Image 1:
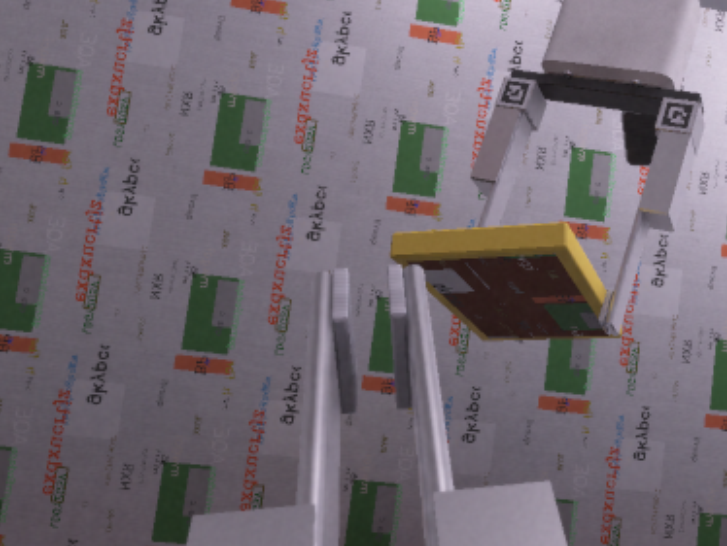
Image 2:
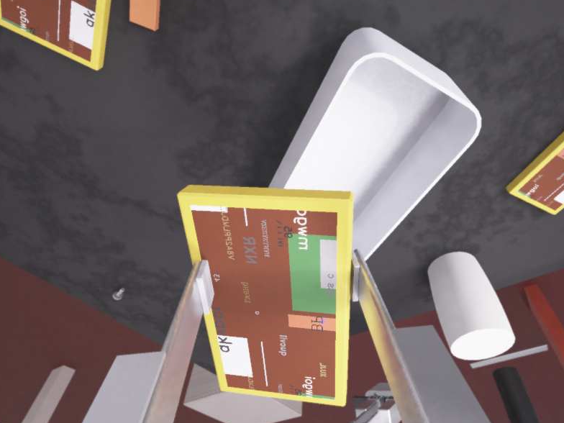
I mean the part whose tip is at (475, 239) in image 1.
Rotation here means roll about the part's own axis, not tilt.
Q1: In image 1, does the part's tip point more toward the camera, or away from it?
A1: Toward

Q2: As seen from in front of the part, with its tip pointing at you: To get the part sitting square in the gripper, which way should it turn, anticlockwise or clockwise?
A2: Clockwise
